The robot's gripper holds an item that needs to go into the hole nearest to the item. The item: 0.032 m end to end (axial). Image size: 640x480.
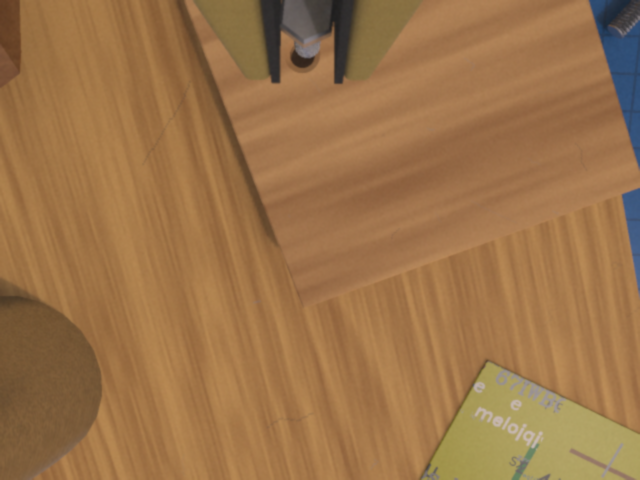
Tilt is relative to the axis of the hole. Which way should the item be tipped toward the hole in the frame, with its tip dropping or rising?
rising
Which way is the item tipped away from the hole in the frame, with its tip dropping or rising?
dropping
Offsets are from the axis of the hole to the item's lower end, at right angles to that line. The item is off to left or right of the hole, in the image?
Right
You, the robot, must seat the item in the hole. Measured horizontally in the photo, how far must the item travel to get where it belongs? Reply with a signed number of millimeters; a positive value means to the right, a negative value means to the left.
-1.6 mm
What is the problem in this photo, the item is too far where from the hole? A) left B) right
B
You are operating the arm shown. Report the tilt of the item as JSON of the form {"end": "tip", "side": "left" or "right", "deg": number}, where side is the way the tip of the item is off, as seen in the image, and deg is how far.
{"end": "tip", "side": "left", "deg": 2}
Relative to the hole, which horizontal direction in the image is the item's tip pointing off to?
Left
